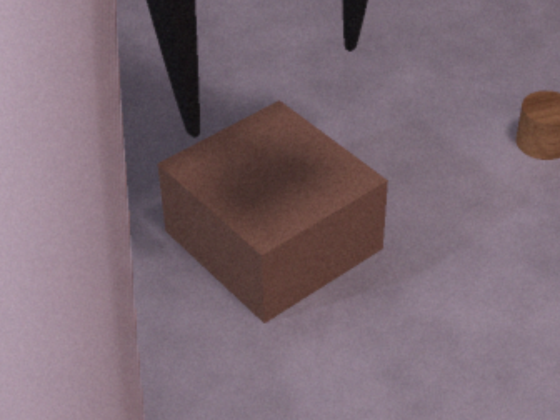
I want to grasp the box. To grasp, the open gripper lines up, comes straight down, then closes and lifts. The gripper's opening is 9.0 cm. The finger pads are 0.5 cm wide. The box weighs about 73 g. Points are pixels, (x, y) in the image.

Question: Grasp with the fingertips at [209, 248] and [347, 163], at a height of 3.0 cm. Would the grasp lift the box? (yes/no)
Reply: yes
